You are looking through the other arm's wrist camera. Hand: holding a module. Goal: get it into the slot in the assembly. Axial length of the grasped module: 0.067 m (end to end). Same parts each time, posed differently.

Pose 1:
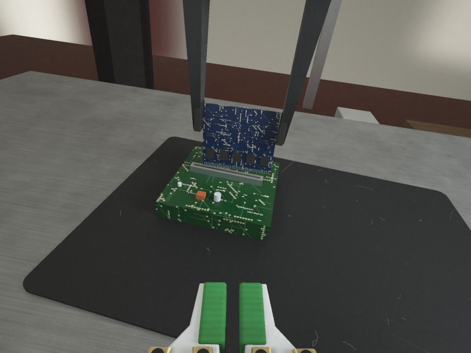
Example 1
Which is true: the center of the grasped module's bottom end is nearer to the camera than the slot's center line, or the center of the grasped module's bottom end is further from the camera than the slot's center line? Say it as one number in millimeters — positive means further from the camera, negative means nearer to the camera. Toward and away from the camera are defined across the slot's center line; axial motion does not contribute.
-2.9
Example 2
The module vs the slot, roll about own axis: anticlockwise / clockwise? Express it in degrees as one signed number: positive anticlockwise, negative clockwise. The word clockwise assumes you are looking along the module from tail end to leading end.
2
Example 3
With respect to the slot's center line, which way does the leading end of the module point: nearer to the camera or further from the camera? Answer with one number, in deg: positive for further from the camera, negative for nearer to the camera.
0
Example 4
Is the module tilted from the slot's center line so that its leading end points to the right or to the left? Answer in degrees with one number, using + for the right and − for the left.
2
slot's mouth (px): (226, 171)
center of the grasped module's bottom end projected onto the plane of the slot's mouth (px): (235, 173)

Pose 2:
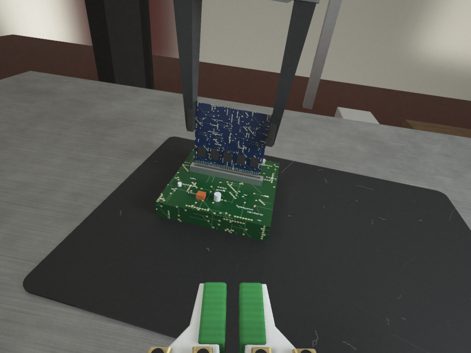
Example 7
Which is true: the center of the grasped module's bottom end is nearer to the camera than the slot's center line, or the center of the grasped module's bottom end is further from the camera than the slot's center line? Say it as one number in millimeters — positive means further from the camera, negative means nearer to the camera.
0.0
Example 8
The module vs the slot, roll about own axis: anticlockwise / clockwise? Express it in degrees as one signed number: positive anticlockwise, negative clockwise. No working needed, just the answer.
0
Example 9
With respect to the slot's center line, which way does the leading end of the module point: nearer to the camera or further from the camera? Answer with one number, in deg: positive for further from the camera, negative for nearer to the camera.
0
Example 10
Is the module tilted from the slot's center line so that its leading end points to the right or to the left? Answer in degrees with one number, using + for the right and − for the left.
0
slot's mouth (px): (226, 171)
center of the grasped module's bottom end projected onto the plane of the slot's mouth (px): (226, 171)

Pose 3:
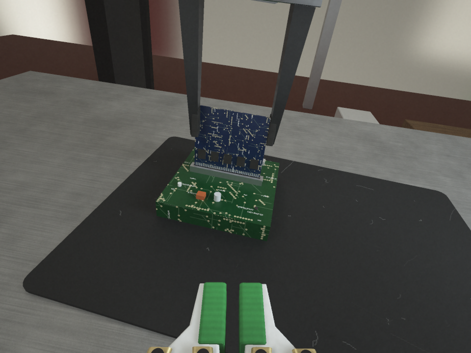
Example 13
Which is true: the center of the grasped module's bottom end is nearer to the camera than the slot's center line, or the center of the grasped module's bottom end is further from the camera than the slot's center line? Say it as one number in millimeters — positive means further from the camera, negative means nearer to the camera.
0.1
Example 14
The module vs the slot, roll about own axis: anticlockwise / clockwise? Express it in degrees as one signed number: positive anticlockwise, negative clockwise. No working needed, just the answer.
0
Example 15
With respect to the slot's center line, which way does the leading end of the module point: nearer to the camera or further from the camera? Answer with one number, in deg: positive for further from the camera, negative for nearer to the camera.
0
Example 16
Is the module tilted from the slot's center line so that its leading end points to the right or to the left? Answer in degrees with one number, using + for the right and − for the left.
0
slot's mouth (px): (226, 171)
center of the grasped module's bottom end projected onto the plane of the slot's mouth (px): (226, 171)

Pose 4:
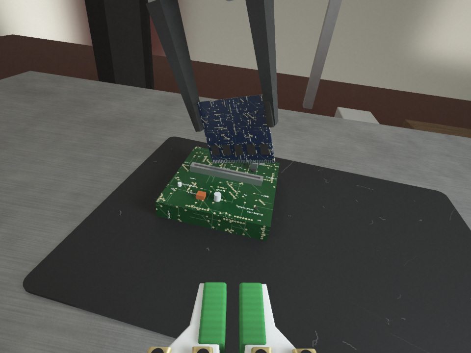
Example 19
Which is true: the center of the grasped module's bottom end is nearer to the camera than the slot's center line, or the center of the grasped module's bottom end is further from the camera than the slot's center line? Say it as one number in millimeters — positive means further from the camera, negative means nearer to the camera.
-0.3
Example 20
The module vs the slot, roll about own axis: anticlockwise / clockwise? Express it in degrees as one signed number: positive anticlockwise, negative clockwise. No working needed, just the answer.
-13
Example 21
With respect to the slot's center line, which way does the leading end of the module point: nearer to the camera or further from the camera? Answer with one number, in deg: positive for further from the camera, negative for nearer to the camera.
-7
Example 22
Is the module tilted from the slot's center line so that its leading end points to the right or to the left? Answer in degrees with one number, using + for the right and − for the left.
18
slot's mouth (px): (226, 171)
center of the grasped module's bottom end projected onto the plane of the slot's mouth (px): (240, 173)

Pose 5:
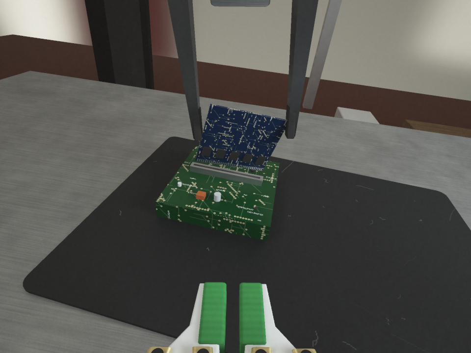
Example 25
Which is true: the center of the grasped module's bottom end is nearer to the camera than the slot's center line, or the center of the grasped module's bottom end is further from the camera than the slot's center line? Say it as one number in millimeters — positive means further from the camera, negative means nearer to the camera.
-6.2
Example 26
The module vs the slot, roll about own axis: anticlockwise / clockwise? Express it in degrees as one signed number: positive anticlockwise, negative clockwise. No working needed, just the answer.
19
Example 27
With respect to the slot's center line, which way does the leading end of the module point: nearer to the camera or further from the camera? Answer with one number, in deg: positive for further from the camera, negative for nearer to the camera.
12
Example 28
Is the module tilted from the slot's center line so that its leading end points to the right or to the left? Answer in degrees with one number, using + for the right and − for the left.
-11
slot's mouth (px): (226, 171)
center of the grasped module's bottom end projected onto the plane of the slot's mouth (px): (228, 174)

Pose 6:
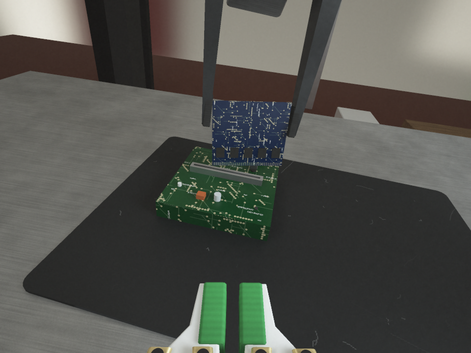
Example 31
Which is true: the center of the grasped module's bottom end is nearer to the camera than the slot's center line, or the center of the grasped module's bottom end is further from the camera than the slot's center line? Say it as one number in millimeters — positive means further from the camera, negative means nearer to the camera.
-3.6
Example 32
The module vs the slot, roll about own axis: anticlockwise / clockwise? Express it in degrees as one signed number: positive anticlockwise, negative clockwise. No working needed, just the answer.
16
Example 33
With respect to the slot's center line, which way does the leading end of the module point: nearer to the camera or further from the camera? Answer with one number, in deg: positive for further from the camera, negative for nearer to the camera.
-1
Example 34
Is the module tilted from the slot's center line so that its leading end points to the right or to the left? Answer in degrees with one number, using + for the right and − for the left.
3
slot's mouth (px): (226, 171)
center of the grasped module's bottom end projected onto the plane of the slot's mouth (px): (245, 175)

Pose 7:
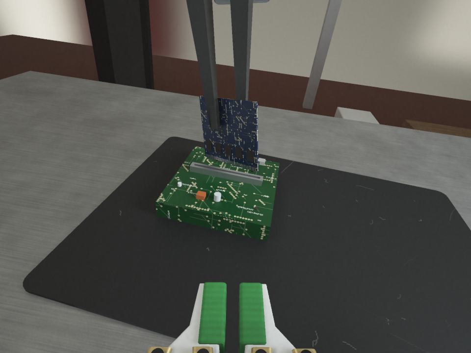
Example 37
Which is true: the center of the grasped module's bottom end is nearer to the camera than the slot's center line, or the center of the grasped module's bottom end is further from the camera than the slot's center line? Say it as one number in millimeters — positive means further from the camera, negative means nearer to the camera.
0.9
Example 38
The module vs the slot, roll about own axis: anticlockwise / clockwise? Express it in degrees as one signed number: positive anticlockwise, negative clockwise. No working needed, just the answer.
-28
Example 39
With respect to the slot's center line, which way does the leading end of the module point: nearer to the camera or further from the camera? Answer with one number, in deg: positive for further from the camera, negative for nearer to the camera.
-8
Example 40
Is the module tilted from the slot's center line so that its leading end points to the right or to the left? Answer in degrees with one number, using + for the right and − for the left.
9
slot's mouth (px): (226, 171)
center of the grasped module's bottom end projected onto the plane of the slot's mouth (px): (229, 170)

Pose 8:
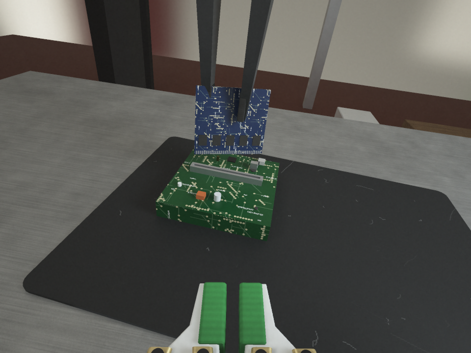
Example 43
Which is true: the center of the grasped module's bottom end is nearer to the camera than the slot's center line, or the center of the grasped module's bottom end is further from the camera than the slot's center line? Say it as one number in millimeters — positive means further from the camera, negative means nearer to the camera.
4.5
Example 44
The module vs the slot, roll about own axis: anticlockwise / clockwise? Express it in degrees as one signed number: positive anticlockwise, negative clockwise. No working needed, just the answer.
24
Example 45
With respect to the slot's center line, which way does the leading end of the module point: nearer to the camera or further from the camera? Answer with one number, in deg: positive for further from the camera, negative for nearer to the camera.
-7
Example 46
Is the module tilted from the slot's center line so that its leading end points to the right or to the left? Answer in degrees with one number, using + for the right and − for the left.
1
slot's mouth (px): (226, 171)
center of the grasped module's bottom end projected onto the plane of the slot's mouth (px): (227, 168)
